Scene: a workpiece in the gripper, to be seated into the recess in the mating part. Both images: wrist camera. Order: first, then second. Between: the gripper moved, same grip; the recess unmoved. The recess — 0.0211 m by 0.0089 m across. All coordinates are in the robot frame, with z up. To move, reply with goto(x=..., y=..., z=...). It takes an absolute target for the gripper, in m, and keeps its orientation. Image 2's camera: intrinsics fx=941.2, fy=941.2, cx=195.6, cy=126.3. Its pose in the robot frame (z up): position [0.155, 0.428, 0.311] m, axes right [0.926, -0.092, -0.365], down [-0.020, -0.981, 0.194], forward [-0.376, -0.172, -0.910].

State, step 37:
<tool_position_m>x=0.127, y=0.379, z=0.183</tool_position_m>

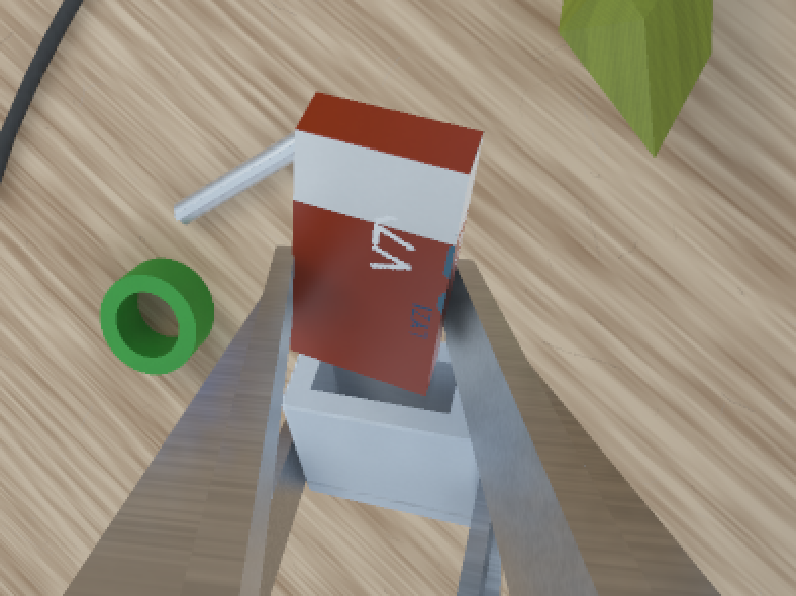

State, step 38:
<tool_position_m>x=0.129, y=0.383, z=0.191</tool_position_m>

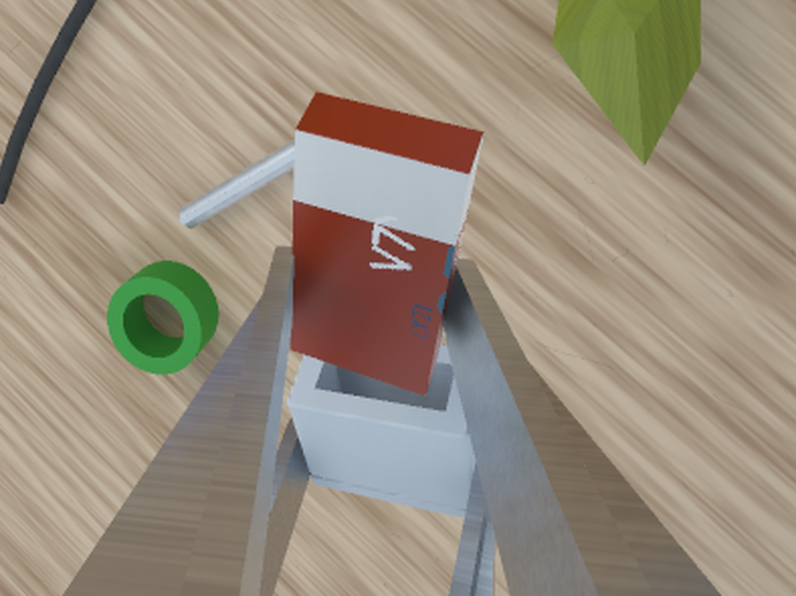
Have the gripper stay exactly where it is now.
goto(x=0.129, y=0.383, z=0.191)
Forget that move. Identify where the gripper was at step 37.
x=0.127, y=0.379, z=0.183
